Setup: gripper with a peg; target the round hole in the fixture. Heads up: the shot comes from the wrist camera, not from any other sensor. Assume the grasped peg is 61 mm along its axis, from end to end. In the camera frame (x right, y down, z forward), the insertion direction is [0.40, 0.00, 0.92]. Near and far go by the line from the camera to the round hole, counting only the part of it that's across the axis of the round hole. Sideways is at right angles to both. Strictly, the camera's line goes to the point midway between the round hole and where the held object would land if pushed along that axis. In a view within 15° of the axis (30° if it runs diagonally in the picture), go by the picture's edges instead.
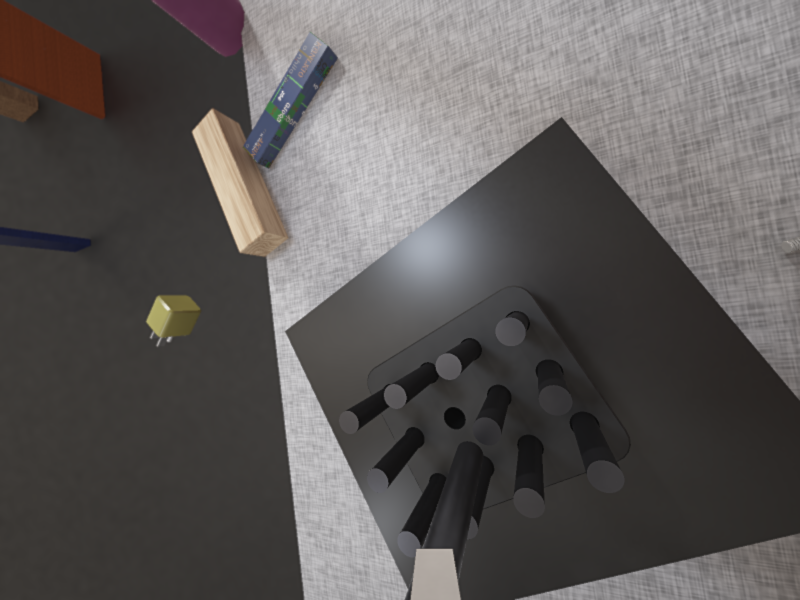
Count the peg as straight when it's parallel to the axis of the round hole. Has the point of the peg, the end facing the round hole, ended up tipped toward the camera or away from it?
Toward the camera
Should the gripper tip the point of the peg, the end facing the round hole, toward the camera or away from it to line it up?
Away from it
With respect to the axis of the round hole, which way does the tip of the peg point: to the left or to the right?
left
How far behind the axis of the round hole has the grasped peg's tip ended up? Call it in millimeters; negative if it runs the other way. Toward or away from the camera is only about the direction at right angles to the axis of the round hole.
-8.2
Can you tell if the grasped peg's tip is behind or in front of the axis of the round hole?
in front
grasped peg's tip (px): (469, 453)
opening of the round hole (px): (454, 418)
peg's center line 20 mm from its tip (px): (457, 499)
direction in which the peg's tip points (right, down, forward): [0.37, -0.14, 0.92]
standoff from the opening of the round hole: 33.7 mm
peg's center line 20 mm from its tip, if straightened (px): (455, 489)
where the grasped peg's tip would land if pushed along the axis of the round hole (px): (485, 416)
